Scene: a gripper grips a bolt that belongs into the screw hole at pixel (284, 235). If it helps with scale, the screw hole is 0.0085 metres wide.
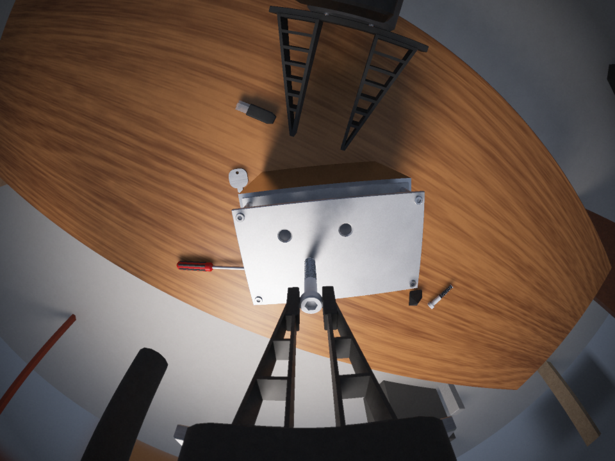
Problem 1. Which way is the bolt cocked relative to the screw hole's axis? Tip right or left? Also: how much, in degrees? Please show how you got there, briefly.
Tip at (309, 262)
30 mm back along its center line: (310, 286)
If it were straight, that would be at (310, 286)
The difference has a component of 0.0 px right
At about 1.69 px/mm, that's 0.0 / 1.69 = 0.0 mm
Its tail end leans asin(0.0 / 30) = 0° that way
=> 0°
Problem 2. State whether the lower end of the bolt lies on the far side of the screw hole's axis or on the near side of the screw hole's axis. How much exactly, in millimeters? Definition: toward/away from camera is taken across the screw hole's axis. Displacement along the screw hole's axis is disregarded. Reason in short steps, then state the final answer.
Tip at (309, 262), screw hole at (284, 235)
Gap along the axis ≈ 1.2 mm
Pushed straight in, it lands at (309, 261)
Its miss has a component of 23.9 px to the far side
Scale that way ≈ 1.32 px/mm
Offset = 23.9 / 1.32 = 18.1 mm
=> 18.1 mm to the far side
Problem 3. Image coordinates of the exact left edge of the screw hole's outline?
(278, 235)
